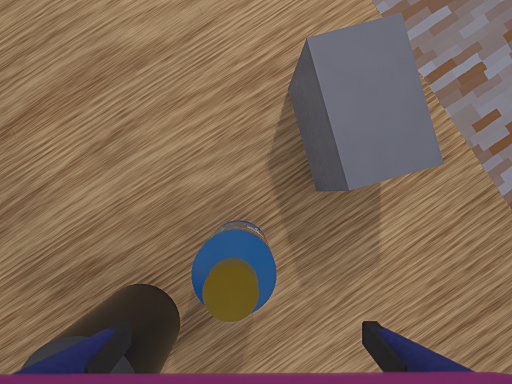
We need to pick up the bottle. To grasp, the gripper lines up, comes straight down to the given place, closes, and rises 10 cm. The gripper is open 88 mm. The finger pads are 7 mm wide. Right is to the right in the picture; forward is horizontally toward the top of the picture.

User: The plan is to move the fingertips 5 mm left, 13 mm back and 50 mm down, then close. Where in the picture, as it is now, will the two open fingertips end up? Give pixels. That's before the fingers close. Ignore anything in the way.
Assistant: [158, 315] and [320, 315]

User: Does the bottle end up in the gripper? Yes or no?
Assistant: No

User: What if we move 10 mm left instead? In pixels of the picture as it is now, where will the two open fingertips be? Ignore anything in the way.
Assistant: [105, 333] and [335, 332]

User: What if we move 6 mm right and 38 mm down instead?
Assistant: [172, 298] and [345, 298]

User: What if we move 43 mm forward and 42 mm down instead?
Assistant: [163, 213] and [332, 214]

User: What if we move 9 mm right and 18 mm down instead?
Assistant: [168, 314] and [366, 314]

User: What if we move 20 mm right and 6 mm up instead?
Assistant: [180, 340] and [420, 339]

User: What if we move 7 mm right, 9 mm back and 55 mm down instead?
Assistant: [182, 305] and [338, 304]
